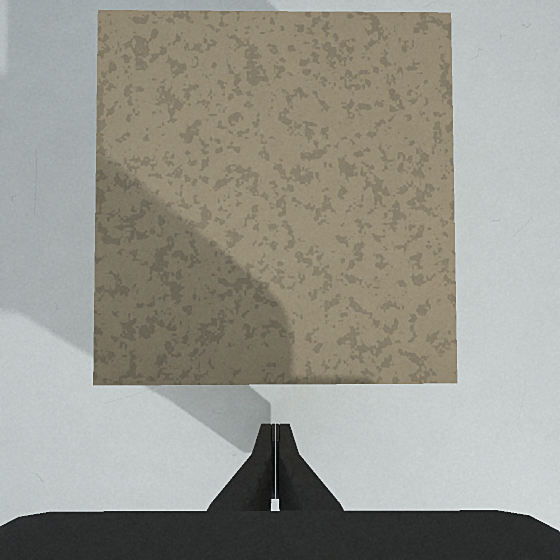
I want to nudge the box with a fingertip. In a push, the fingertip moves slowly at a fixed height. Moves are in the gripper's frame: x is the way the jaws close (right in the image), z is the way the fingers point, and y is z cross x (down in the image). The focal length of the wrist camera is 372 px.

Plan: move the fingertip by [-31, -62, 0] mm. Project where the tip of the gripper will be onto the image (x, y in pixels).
[195, 286]

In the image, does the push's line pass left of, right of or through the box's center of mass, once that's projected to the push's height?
Left of it

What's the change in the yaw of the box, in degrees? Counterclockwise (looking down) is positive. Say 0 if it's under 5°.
-21
